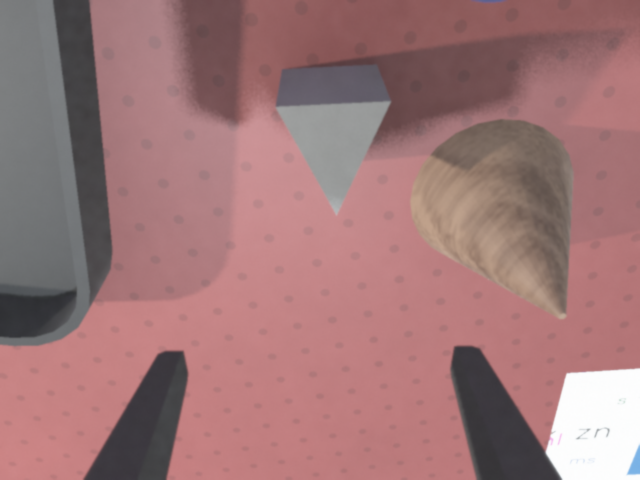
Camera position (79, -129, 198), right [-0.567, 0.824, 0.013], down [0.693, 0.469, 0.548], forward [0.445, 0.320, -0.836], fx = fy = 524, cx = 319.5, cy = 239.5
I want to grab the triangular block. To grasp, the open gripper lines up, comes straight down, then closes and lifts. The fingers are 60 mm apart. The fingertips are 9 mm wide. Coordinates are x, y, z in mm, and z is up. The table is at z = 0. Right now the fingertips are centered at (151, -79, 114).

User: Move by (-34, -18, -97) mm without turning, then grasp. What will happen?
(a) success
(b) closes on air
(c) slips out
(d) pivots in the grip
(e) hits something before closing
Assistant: a

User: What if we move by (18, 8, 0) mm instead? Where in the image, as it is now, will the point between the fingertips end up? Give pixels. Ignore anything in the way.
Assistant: (302, 416)

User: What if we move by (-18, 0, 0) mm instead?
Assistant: (366, 310)
